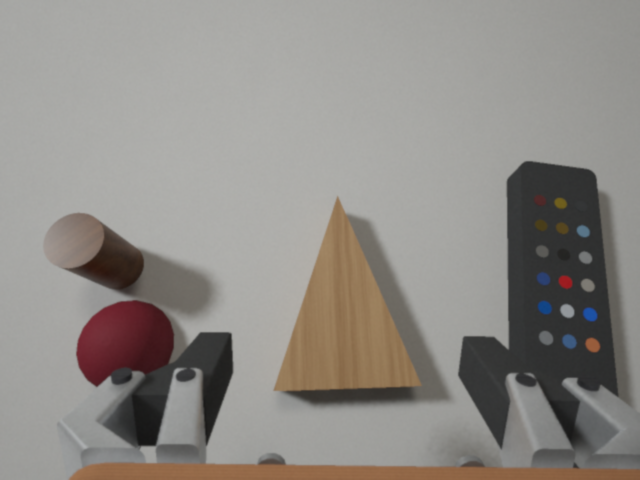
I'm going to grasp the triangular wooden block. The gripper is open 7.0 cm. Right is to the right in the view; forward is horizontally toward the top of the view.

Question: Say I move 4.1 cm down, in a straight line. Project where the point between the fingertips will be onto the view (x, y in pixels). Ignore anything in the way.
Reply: (338, 360)

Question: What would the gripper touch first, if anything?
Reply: Nothing
